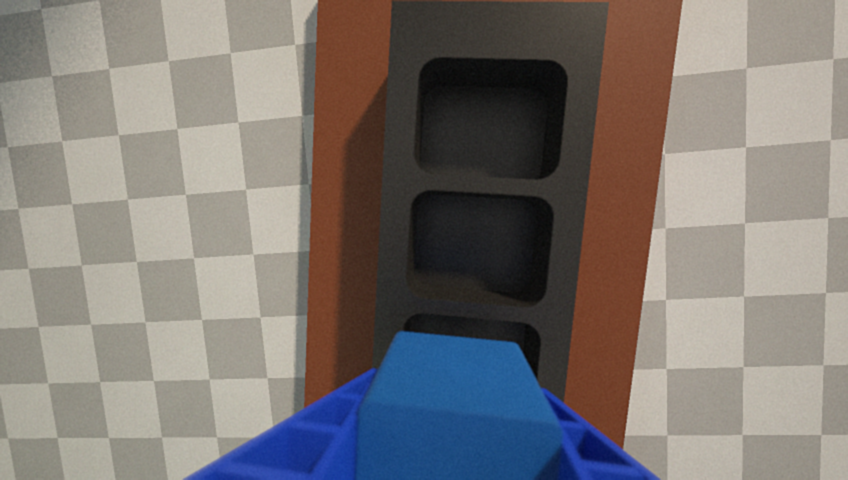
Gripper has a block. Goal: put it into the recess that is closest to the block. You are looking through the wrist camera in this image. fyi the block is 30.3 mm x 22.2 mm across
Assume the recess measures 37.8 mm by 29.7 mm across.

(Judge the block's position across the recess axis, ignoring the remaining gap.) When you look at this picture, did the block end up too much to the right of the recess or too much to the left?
left

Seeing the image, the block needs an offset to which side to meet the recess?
The right

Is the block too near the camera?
Yes
